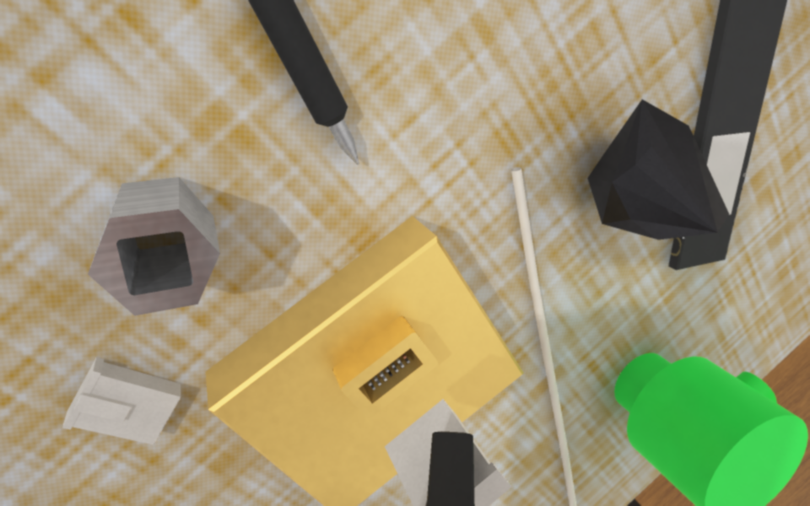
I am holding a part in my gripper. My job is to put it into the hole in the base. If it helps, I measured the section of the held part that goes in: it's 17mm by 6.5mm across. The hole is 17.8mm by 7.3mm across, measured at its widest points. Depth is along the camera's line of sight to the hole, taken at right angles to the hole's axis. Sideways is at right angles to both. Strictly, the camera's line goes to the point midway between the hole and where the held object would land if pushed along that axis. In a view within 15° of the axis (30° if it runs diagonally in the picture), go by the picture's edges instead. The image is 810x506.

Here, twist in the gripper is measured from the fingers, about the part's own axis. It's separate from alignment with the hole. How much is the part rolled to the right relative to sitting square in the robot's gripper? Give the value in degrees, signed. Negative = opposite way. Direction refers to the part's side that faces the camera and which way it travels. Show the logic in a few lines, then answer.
Across its leading end, its midline runs from (391, 452) to (449, 405)
Square in the fingers, that would run from (385, 439) to (453, 419)
So it's rolled about 32° to the left
Answer: -32
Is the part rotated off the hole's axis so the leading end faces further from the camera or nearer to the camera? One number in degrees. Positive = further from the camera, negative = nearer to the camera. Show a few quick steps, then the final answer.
Leading end at (420, 429)
10 mm back along its center line: (438, 459)
If it were straight, that would be at (438, 459)
The difference has a component of 0.0 px nearer to the camera
At about 3.22 px/mm, that's 0.0 / 3.22 = 0.0 mm
Its rear end leans asin(0.0 / 10) = 0° that way
Answer: 0
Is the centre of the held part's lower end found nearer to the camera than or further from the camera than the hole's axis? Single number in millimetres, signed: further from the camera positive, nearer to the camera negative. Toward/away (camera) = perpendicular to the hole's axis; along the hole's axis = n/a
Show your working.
Leading end at (420, 429), hole at (391, 376)
Gap along the axis ≈ 25.5 mm
Pushed straight in, it lands at (384, 368)
Its miss has a component of 9.8 px nearer to the camera
Scale that way ≈ 2.87 px/mm
Offset = 9.8 / 2.87 = 3.4 mm
Answer: -3.4
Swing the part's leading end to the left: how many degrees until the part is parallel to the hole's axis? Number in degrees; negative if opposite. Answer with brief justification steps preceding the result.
Leading end at (420, 429)
10 mm back along its center line: (438, 459)
If it were straight, that would be at (438, 459)
The difference has a component of 0.0 px to the right
At about 4.7 px/mm, that's 0.0 / 4.7 = 0.0 mm
Its rear end leans asin(0.0 / 10) = 0° that way
Answer: 0
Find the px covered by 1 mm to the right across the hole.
3.7
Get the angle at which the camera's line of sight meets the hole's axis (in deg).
40°
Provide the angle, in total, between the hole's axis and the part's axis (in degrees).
0°
